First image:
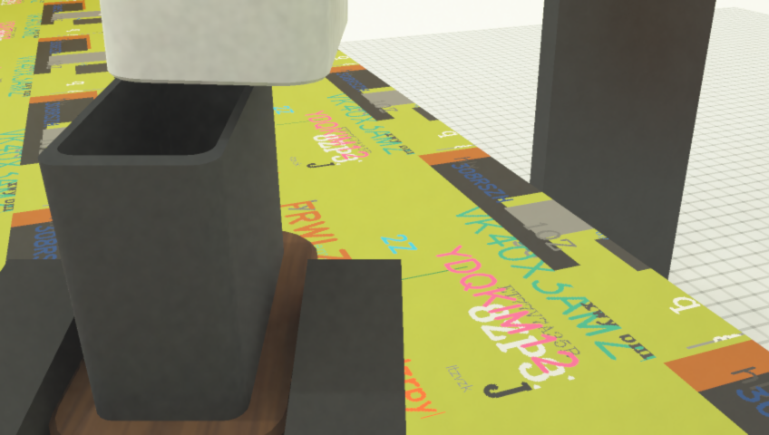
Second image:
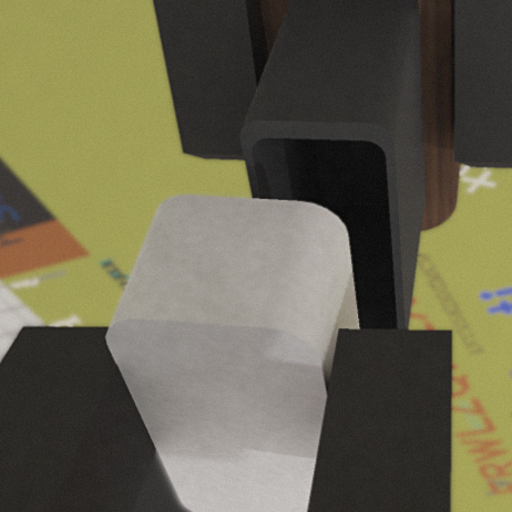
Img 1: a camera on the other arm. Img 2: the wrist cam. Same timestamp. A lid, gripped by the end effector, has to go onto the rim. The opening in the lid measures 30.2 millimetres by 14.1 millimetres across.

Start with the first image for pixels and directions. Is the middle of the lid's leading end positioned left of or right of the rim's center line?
right
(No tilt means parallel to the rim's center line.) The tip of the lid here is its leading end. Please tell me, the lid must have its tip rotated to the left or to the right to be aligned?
To the right.
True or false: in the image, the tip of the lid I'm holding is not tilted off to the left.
False
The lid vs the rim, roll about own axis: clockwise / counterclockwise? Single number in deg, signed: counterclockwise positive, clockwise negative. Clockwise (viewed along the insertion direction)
-1
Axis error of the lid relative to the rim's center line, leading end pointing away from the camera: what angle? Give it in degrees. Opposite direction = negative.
-5
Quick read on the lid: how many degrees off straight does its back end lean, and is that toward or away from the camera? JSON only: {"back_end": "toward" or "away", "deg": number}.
{"back_end": "away", "deg": 5}
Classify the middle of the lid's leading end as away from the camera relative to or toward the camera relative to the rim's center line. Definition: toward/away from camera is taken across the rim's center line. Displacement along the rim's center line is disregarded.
away
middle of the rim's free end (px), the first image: (174, 94)
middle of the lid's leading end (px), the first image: (249, 43)
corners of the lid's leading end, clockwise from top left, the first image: (93, 82), (200, 13), (350, 17), (325, 88)
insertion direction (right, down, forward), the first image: [0.00, 0.88, 0.47]
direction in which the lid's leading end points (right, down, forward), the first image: [-0.03, 0.92, 0.39]
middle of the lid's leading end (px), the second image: (273, 318)
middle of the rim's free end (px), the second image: (331, 252)
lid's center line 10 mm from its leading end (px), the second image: (249, 409)
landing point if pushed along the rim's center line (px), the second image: (279, 297)
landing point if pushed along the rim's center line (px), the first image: (251, 72)
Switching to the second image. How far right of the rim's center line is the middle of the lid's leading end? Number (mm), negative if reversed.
-4
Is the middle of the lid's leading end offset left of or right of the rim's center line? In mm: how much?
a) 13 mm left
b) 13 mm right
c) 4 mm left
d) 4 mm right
c
